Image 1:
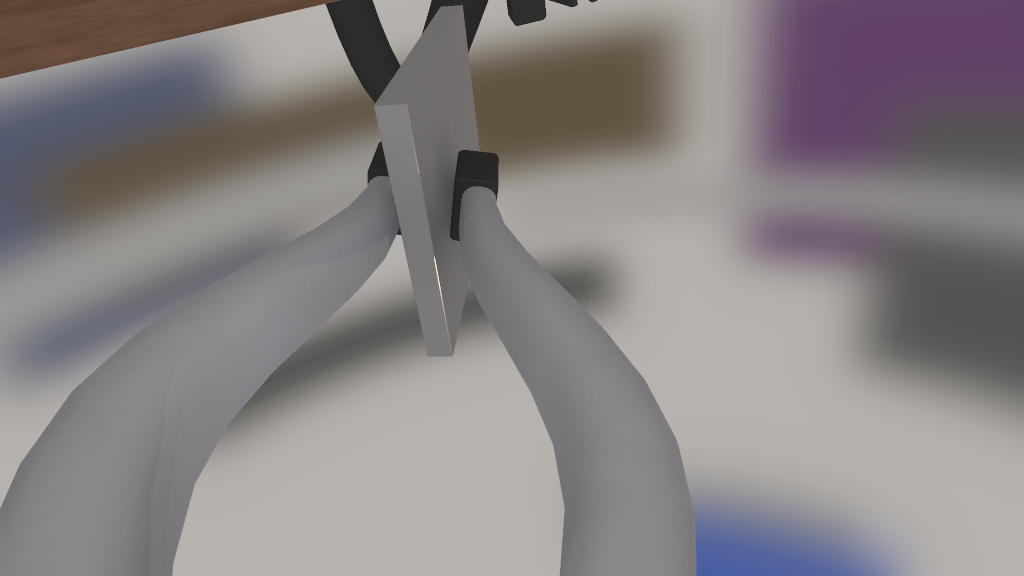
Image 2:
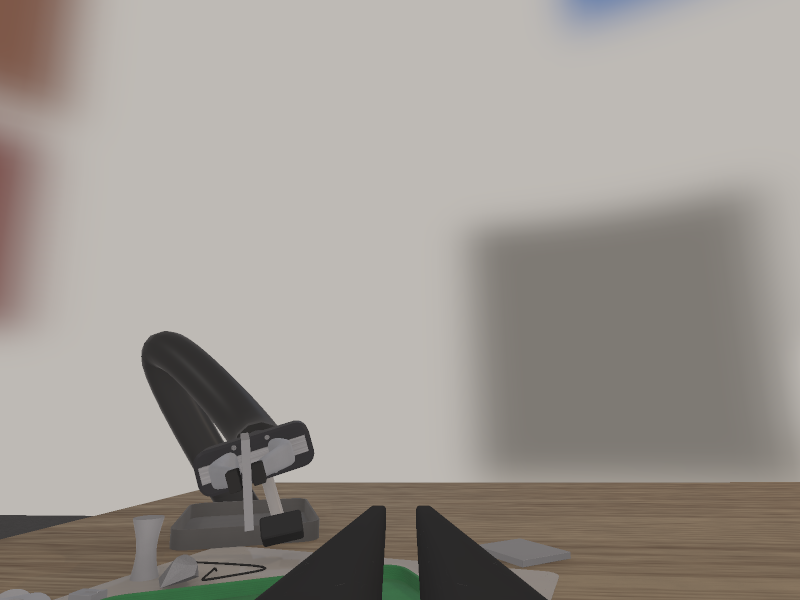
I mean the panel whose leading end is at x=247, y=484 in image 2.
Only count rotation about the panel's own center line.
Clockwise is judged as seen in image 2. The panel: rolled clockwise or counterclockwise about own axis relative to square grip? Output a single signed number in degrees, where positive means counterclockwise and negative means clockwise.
-12
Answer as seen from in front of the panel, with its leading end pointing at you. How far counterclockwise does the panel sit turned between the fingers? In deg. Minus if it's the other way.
-12
